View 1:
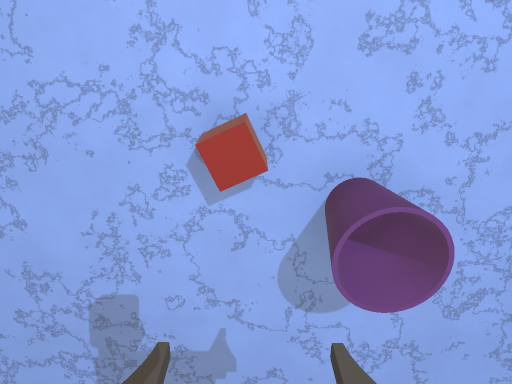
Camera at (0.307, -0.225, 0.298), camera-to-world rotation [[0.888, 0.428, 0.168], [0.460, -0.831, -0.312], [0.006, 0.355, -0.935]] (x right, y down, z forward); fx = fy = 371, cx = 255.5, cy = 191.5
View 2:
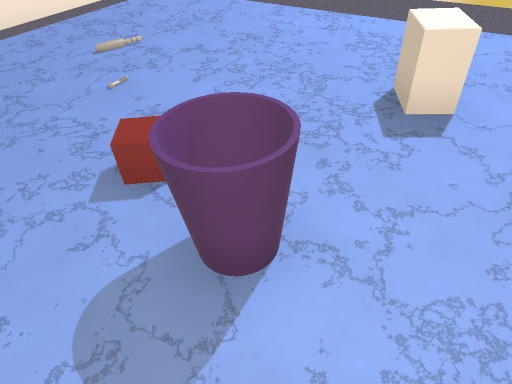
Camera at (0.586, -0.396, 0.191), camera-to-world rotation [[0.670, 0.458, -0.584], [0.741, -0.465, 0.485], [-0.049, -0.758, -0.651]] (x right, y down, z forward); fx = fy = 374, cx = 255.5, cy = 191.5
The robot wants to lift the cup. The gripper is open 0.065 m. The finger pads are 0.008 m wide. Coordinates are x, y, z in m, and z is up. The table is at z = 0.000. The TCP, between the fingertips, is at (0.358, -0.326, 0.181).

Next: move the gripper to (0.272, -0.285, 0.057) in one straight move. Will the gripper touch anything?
No
